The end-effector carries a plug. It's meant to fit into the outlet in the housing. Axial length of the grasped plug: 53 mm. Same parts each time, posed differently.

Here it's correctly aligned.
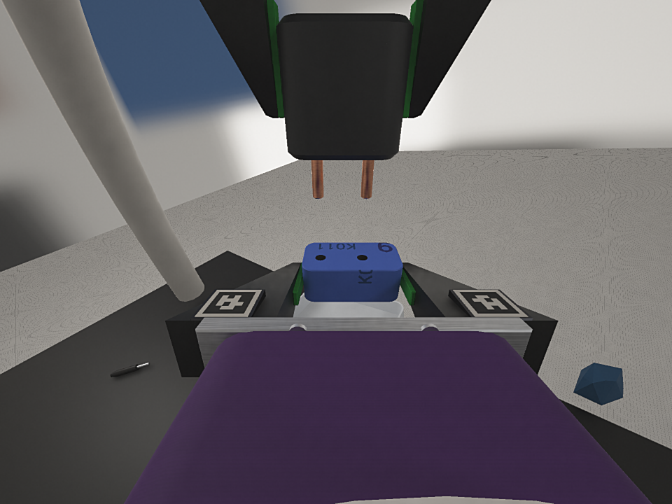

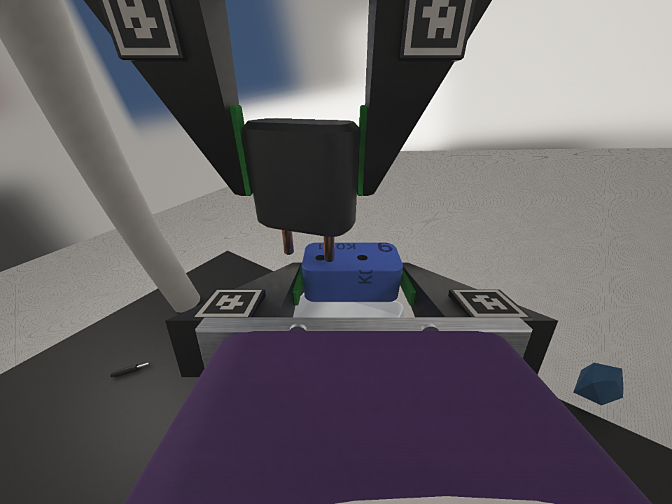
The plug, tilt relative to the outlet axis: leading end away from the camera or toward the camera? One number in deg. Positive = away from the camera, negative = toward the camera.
0
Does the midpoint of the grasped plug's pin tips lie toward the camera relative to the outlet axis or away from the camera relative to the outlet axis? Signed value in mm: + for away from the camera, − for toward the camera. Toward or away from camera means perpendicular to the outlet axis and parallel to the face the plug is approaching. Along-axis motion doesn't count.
-2.5
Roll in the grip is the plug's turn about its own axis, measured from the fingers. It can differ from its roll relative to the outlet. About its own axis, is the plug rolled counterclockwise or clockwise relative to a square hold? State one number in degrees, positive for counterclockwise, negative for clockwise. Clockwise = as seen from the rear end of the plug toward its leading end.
-18
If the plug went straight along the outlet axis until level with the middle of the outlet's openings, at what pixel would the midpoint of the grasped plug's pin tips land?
(309, 261)

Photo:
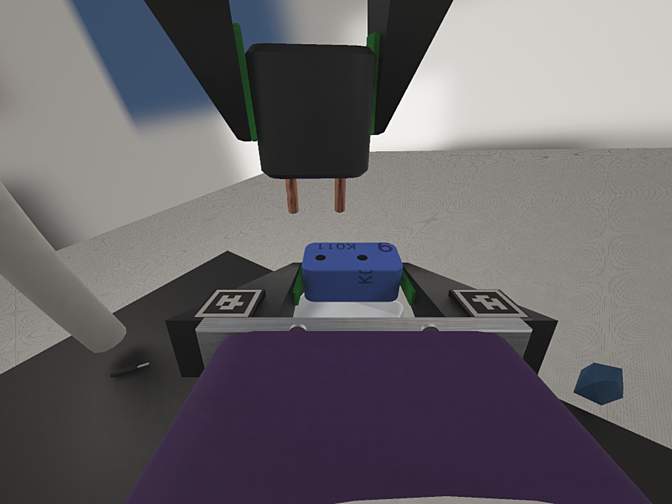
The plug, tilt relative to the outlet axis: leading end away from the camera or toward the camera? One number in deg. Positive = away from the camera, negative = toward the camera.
0
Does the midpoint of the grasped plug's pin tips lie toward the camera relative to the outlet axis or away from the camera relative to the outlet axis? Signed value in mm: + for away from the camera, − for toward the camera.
0.9
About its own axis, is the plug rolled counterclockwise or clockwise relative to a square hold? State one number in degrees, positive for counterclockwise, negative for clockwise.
-14
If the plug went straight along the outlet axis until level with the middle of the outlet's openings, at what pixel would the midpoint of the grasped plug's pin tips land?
(318, 256)

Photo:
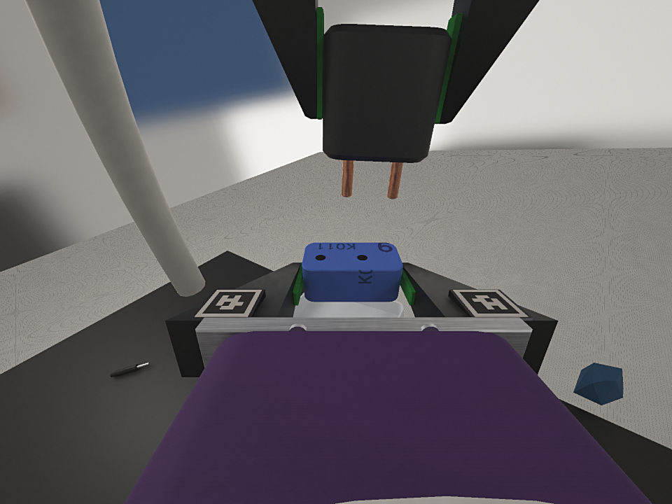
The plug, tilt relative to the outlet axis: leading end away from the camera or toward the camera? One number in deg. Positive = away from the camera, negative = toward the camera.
0
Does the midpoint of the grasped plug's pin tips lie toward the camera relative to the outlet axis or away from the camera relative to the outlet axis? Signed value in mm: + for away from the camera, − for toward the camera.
6.0
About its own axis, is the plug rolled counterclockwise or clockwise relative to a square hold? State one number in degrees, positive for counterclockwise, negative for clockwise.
-2
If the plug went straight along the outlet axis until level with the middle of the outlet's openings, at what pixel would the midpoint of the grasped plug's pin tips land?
(365, 251)
